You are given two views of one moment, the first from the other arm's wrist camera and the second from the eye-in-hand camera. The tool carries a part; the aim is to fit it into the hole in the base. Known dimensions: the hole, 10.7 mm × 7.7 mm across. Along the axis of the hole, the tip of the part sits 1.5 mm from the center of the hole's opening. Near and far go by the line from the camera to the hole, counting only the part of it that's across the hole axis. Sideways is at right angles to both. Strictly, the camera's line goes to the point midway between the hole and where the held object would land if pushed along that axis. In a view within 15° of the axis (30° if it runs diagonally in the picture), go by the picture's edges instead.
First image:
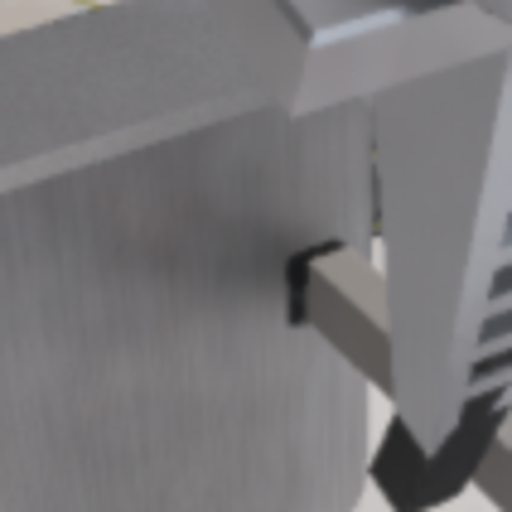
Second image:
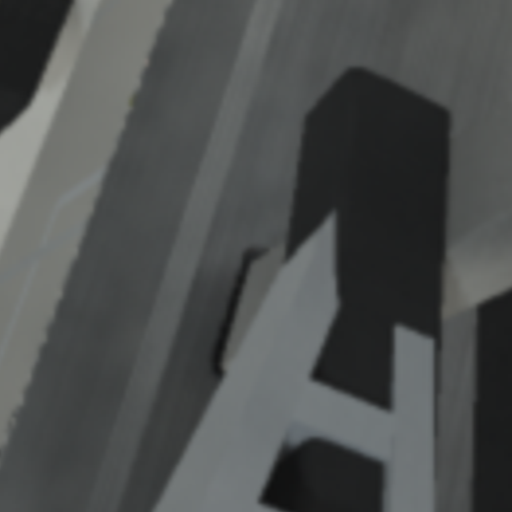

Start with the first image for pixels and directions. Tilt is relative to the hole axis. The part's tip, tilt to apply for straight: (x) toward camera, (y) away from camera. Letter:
y

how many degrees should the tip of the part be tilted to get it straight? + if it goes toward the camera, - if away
-3°

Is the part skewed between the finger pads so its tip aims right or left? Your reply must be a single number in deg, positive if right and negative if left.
0

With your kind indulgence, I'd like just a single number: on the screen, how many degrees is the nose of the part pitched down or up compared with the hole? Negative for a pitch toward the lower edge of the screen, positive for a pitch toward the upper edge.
+2°
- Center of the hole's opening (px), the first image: (316, 284)
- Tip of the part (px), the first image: (328, 282)
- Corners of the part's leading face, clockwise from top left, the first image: (307, 260), (351, 244), (348, 304), (305, 320)
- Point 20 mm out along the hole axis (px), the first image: (411, 365)
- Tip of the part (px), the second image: (268, 328)
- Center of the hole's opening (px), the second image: (271, 325)
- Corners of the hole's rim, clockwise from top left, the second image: (249, 247), (327, 280), (293, 405), (211, 373)
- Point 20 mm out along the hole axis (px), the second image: (383, 277)
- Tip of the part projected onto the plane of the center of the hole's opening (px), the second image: (260, 331)
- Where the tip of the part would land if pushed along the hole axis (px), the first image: (321, 277)

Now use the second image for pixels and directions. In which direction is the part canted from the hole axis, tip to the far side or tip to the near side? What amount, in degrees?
2 deg to the near side

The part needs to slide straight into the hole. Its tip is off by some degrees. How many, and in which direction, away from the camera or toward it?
2 degrees, toward the camera.
